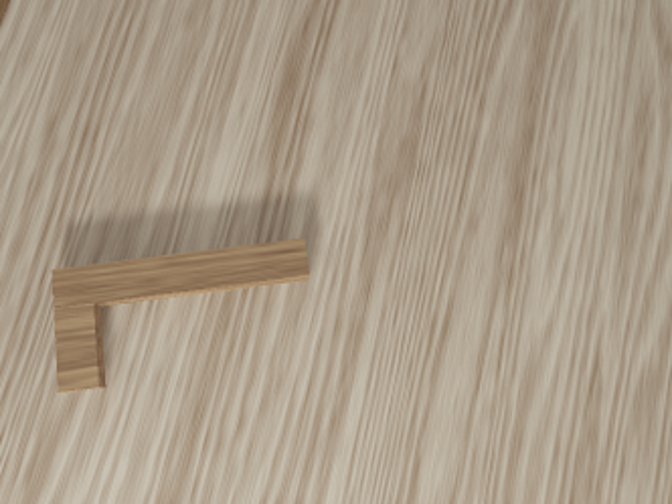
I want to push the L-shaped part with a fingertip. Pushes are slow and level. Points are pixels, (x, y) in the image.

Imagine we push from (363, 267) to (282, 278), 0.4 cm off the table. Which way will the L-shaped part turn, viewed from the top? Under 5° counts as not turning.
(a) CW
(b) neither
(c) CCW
b
